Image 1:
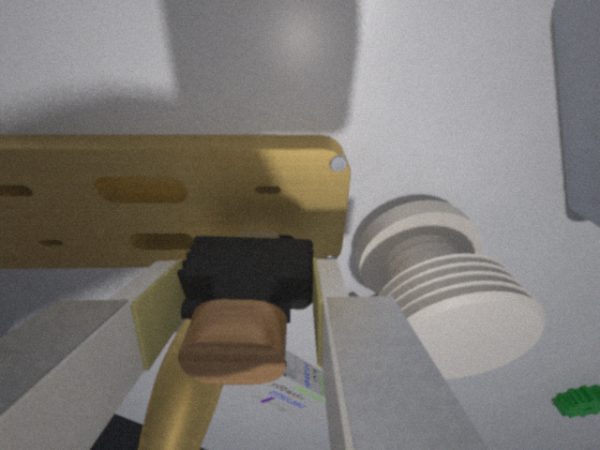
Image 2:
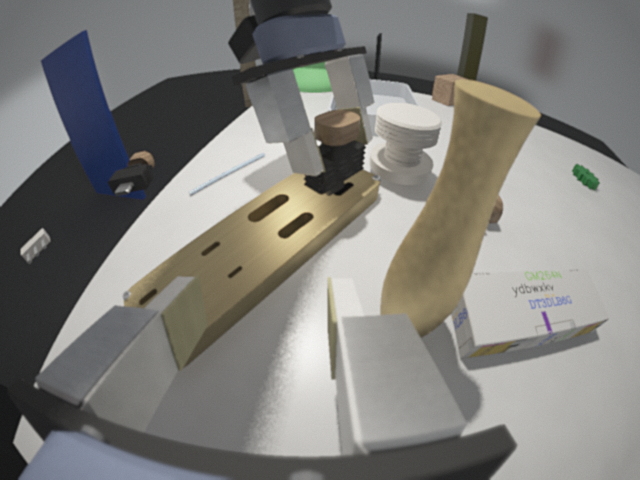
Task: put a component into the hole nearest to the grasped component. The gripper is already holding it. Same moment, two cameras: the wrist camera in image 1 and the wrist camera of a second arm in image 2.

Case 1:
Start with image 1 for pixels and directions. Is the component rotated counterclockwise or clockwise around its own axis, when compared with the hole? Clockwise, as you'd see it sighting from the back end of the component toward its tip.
Clockwise
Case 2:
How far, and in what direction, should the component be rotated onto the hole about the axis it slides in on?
3.1 degrees counterclockwise
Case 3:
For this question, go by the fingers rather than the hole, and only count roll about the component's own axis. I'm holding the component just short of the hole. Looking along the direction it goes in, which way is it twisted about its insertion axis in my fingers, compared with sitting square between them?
Clockwise
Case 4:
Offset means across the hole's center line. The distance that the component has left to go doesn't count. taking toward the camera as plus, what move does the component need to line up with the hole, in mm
-2.6 mm
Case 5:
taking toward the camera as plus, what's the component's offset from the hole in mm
+2.6 mm
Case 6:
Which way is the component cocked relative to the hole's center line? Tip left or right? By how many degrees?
0.0 degrees
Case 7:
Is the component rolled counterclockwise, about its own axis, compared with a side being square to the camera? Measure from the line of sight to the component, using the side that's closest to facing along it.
Yes
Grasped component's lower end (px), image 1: (259, 234)
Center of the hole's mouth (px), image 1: (272, 241)
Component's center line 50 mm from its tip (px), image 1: (238, 339)
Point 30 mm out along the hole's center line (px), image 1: (265, 293)
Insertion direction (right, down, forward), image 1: [-0.02, -0.58, 0.81]
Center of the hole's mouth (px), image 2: (343, 188)
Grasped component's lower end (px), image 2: (334, 190)
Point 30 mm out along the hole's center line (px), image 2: (345, 153)
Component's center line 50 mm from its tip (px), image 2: (336, 128)
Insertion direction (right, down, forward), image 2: [0.01, 0.67, 0.74]
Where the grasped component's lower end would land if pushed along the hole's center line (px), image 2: (334, 190)
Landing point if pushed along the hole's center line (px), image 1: (259, 234)
